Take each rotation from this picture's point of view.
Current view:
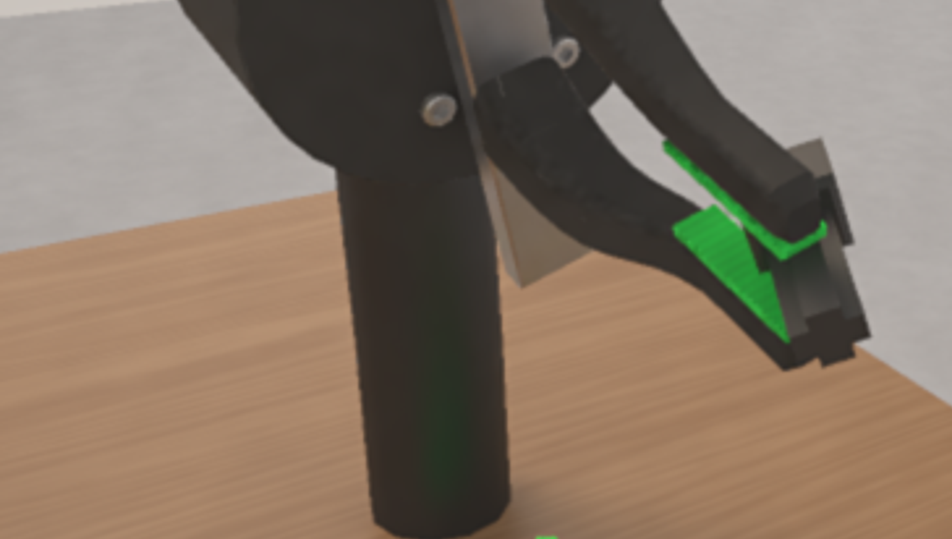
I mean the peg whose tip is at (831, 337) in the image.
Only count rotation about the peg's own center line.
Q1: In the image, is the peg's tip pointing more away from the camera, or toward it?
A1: toward

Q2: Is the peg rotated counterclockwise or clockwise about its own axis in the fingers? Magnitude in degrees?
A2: counterclockwise, 11°
